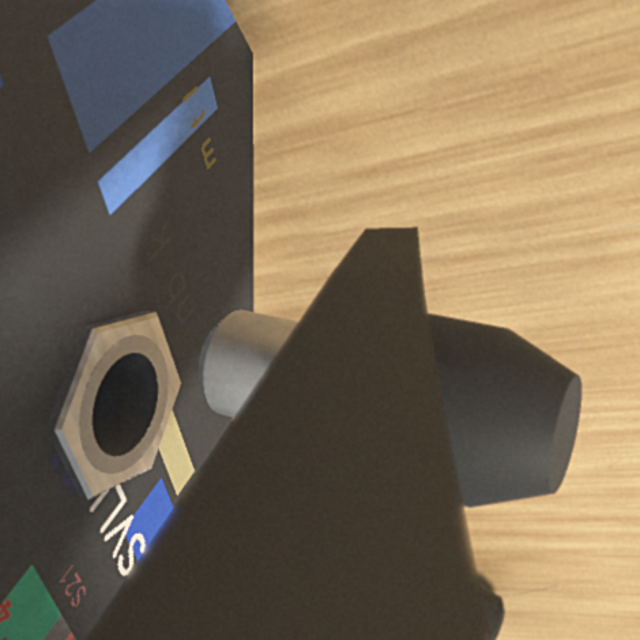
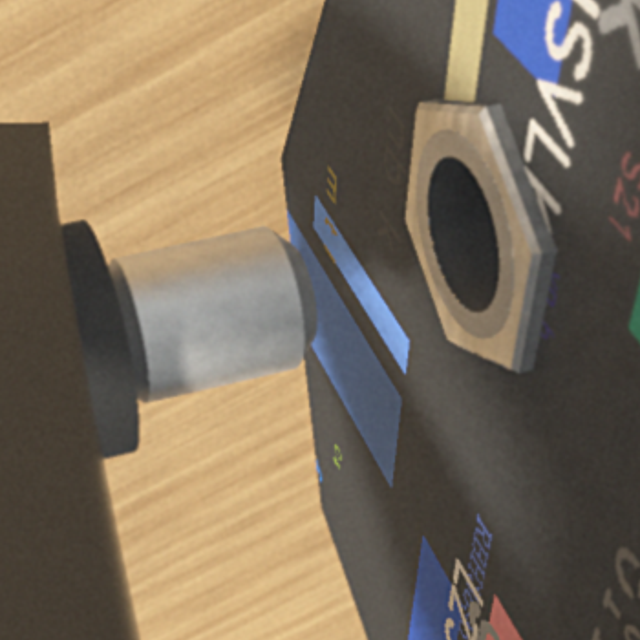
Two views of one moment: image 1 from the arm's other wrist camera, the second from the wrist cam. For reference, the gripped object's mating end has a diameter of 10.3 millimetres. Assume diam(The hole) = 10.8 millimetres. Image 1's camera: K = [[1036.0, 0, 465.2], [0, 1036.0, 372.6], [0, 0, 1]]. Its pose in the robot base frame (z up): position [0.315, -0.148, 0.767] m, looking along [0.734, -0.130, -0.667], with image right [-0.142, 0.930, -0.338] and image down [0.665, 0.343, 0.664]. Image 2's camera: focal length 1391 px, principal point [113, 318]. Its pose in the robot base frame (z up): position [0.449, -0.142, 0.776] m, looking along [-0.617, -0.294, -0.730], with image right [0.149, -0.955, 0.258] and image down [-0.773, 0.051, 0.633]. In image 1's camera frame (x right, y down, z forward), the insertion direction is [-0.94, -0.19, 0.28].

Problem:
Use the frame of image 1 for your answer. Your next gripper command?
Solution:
Move the gripped object 0.6 cm down in the image and 0.2 cm farther from the camera. Then guide it straight in.

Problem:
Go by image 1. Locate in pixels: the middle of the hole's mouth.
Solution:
[126, 404]

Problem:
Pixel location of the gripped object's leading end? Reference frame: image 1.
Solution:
[219, 359]

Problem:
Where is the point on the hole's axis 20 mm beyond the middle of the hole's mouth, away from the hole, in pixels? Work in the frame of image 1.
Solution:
[303, 446]

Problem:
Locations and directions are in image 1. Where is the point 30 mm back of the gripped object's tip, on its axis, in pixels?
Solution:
[513, 422]

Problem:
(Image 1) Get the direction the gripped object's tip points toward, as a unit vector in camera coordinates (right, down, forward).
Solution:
[-0.94, -0.19, 0.28]

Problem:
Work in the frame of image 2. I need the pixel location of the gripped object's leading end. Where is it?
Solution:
[298, 293]

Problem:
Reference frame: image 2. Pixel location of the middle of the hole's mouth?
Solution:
[462, 234]

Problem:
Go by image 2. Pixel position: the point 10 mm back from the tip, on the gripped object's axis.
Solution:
[162, 323]

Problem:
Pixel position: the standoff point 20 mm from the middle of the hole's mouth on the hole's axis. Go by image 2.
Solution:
[177, 297]

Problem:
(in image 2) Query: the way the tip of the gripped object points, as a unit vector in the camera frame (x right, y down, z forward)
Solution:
[0.96, -0.21, 0.15]

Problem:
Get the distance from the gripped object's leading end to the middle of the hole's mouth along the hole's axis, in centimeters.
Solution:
1.0 cm

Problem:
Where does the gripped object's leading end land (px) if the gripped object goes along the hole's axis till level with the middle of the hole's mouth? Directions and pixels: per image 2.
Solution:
[430, 263]

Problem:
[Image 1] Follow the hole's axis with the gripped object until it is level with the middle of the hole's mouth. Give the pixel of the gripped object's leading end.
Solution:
[131, 340]
